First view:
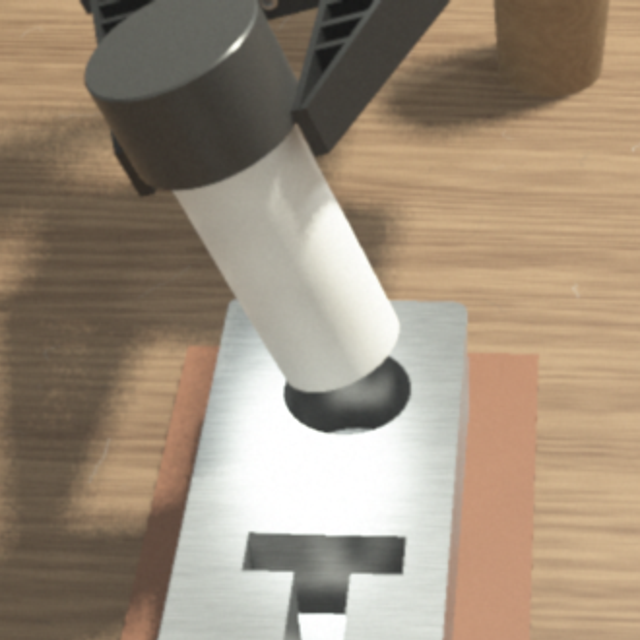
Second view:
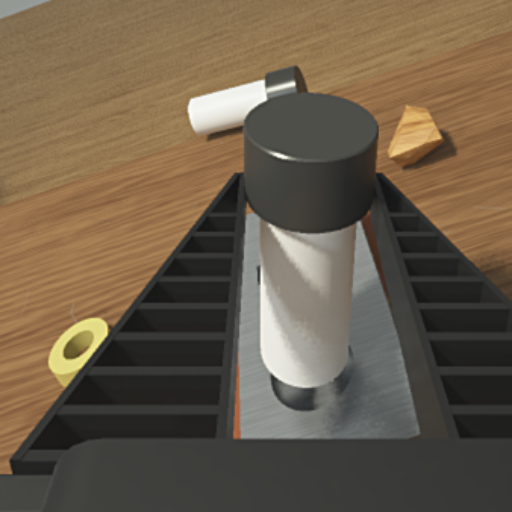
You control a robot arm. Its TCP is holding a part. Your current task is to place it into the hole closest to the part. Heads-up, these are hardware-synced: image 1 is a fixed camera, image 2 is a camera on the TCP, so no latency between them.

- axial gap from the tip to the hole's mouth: 12 mm
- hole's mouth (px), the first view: [347, 390]
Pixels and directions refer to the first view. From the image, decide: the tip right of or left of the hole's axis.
left
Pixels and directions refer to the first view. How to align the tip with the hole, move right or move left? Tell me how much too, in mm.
right, 1 mm
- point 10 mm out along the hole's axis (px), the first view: [344, 358]
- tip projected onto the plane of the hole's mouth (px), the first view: [342, 384]
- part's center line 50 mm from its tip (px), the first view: [245, 176]
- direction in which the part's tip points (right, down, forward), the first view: [0.34, 0.67, 0.66]
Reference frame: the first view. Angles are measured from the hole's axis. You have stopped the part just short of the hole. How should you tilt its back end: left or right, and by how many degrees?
Right, 19.1°
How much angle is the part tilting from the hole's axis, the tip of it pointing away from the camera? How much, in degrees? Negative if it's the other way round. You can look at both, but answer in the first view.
-3.7
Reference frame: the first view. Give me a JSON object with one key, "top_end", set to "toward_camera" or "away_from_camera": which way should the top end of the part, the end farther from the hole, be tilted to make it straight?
{"top_end": "toward_camera"}
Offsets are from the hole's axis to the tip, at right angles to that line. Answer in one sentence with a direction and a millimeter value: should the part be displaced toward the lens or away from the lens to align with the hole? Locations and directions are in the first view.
It should be displaced 2 mm toward the lens.
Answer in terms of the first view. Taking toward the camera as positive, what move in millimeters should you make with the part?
2 mm
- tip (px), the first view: [339, 346]
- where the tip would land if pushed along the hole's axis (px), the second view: [315, 371]
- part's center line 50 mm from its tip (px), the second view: [307, 223]
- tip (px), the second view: [304, 347]
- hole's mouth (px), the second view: [311, 367]
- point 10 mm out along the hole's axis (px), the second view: [302, 347]
